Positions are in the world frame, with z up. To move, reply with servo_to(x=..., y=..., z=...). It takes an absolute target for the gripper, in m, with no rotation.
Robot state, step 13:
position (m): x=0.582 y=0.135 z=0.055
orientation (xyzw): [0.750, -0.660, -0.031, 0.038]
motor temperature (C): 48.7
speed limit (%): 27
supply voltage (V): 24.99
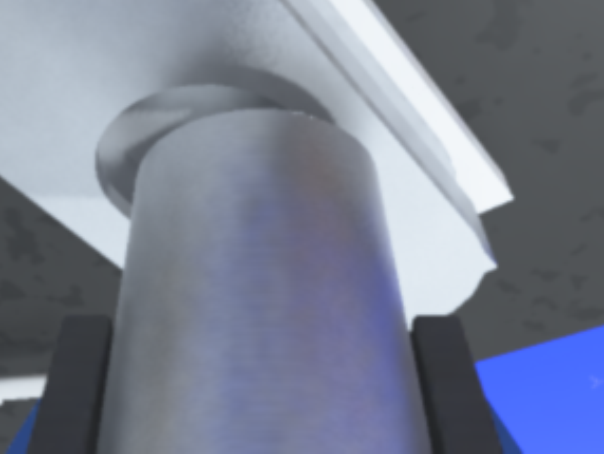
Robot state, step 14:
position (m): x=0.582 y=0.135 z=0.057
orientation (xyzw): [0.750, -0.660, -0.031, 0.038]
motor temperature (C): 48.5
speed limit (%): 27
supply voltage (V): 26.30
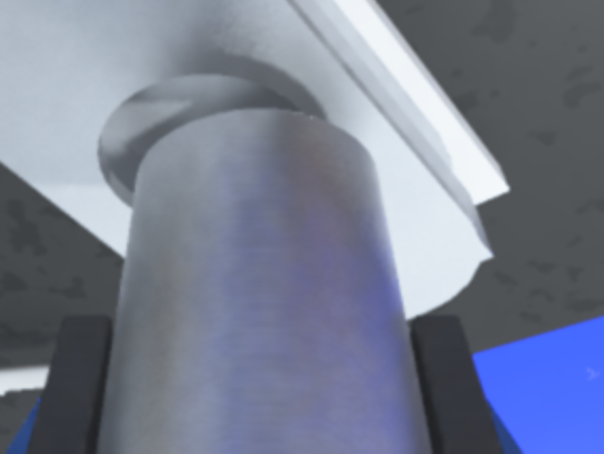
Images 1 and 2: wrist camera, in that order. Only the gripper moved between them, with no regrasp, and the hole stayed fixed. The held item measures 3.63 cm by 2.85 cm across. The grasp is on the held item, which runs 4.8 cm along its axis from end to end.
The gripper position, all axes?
x=0.582 y=0.135 z=0.057

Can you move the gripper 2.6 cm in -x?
servo_to(x=0.556, y=0.135, z=0.057)

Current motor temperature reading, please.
48.5 C
